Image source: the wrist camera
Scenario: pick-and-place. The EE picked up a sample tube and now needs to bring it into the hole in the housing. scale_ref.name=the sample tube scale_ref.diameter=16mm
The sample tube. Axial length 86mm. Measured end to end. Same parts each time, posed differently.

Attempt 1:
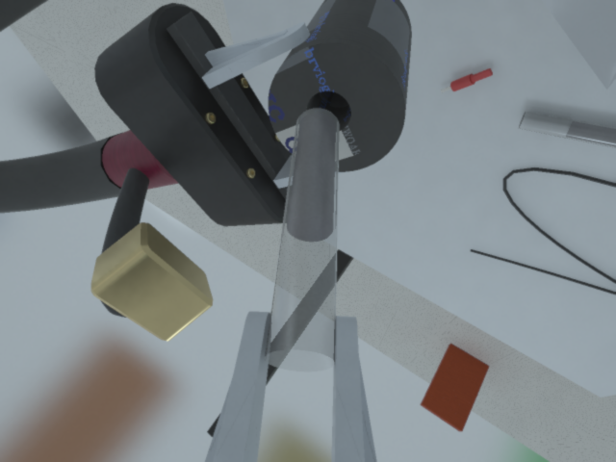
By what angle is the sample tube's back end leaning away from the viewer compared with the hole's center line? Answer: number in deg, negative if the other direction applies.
3
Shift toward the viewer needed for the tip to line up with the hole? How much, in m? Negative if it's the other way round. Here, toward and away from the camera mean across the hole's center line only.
-0.0014
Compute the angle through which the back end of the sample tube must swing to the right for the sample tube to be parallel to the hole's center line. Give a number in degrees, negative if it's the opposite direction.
-10
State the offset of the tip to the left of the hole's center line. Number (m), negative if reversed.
0.0022
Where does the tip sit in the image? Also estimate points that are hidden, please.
[317, 125]
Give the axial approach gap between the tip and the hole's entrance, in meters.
0.0134 m

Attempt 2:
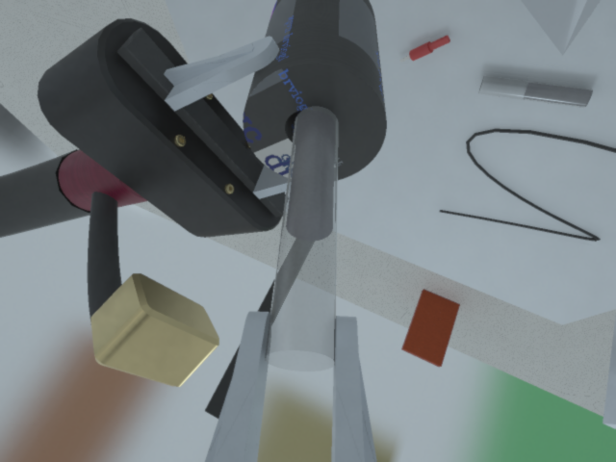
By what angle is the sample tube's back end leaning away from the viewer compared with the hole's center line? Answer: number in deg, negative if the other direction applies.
1
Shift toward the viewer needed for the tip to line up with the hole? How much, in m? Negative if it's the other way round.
-0.0053
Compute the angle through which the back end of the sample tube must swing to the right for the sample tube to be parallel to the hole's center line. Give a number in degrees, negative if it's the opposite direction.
0
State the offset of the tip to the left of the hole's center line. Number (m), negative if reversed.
-0.0030
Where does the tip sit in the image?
[316, 123]
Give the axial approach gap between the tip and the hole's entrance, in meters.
0.0026 m

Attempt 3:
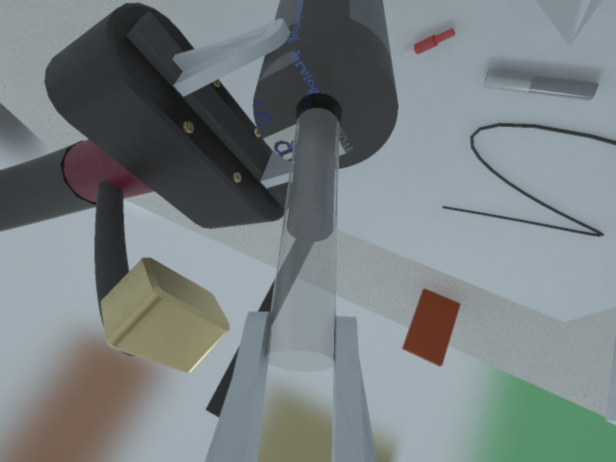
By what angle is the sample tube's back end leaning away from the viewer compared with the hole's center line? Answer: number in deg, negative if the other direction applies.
0
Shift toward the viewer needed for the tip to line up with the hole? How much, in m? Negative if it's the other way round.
0.0000
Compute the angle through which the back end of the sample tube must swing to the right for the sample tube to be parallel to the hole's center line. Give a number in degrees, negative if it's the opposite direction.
0
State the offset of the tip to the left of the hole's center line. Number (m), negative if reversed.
0.0000
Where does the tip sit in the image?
[317, 125]
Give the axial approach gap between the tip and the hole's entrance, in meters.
0.0068 m

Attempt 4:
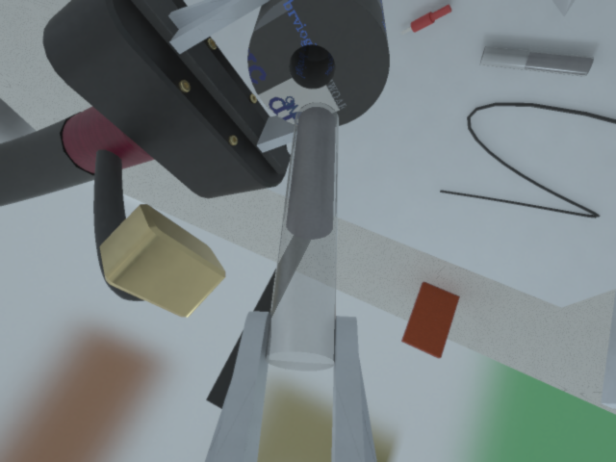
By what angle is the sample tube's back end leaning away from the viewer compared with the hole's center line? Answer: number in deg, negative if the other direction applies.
1
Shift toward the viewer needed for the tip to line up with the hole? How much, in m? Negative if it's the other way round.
0.0062
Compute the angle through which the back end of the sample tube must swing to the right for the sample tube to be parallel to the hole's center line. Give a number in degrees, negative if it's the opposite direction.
0
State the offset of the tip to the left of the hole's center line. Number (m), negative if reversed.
-0.0037
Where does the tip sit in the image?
[317, 119]
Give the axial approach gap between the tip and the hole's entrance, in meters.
0.0235 m

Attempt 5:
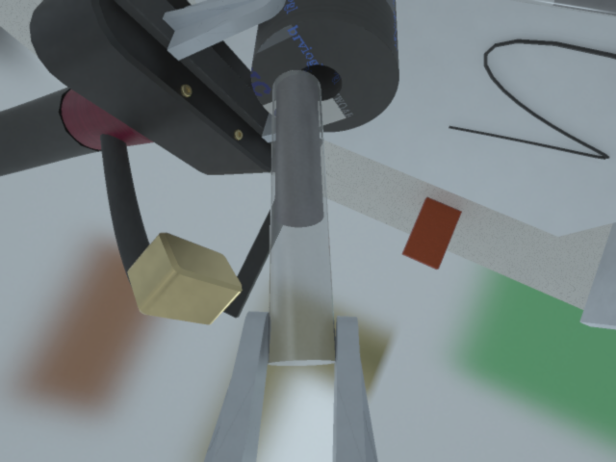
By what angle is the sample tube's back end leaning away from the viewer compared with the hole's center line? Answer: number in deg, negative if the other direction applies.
-3
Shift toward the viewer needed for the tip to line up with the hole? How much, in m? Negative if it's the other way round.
-0.0111
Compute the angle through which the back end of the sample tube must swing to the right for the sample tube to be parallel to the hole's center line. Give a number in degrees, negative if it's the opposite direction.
-5
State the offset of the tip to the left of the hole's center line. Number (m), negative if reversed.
0.0075
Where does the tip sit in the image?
[296, 87]
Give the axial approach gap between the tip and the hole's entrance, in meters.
0.0133 m

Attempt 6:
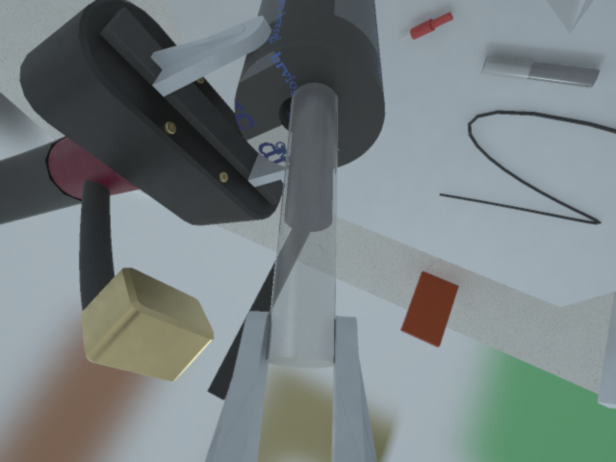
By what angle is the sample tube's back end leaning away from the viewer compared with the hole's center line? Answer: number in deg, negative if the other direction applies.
5
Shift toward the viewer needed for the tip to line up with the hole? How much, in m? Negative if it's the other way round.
-0.0087
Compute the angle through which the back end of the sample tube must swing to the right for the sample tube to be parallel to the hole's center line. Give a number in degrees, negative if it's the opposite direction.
-1
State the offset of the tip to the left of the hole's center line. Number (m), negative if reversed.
-0.0038
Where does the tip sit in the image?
[314, 100]
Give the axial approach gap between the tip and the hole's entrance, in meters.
0.0018 m

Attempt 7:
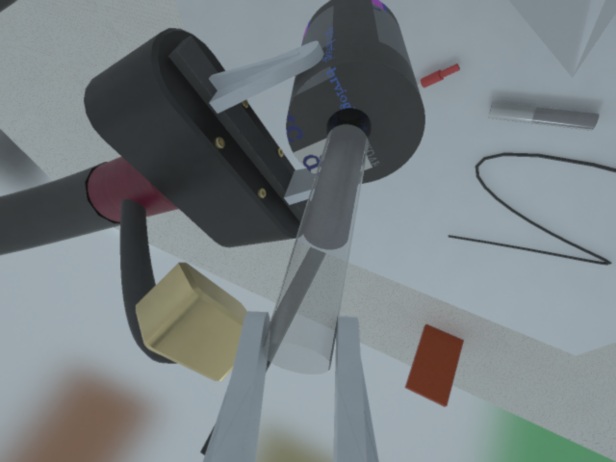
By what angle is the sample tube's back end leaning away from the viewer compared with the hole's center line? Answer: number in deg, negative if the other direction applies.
0
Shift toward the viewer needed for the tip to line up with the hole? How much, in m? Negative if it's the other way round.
-0.0004
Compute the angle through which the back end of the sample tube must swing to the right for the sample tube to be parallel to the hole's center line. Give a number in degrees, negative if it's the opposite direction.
8
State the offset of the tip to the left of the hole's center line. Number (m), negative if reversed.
0.0006
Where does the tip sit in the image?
[347, 141]
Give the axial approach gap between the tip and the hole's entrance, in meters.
0.0098 m

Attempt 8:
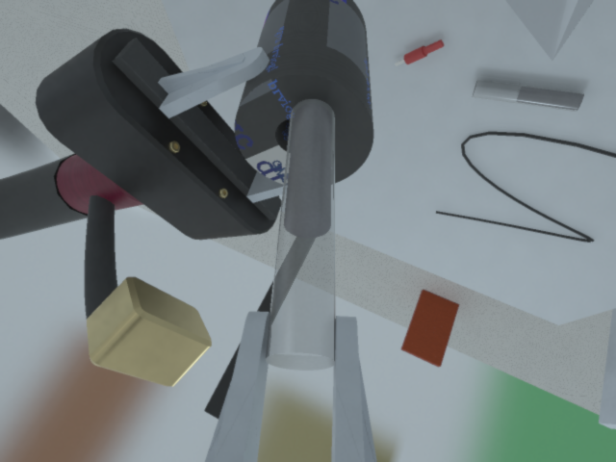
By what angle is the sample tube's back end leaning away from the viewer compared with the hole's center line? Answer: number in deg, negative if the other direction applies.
3
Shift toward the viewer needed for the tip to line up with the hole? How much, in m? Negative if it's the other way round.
-0.0131
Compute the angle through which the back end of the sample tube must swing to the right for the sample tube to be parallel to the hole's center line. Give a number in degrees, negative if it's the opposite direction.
-2
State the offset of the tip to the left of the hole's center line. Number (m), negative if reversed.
-0.0047
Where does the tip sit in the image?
[312, 116]
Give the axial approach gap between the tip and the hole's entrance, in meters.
0.0036 m
